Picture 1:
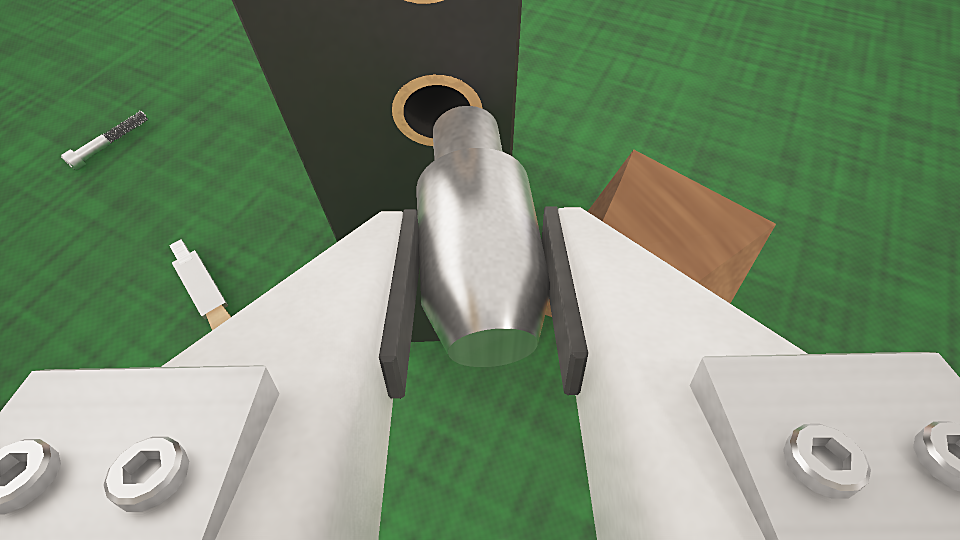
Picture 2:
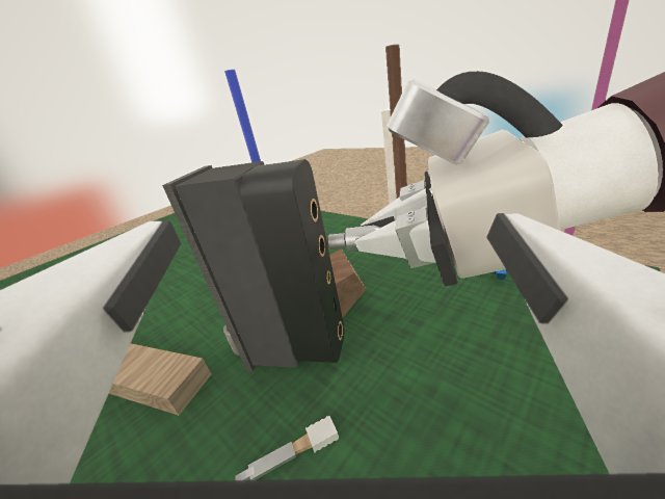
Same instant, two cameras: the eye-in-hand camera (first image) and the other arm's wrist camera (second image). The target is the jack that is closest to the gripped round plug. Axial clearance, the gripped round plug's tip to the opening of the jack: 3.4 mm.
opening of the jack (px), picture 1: (437, 113)
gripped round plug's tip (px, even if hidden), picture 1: (464, 126)
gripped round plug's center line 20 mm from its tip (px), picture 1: (476, 221)
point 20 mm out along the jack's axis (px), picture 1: (438, 207)
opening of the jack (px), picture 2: (322, 245)
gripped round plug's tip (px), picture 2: (328, 242)
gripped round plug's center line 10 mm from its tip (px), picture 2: (342, 240)
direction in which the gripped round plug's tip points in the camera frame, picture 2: [-0.97, 0.10, 0.23]
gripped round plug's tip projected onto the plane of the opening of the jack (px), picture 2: (323, 242)
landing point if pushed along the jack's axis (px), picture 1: (464, 112)

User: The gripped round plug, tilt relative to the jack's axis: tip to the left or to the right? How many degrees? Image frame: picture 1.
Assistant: left, 3°

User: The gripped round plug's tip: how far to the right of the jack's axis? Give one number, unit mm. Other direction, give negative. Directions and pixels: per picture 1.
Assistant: 4

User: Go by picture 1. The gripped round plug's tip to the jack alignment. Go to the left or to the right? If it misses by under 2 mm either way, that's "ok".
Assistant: left

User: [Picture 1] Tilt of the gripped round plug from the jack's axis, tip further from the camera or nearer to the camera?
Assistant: further

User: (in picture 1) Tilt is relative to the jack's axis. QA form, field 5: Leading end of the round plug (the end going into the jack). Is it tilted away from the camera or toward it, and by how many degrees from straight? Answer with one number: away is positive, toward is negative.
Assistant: 2°
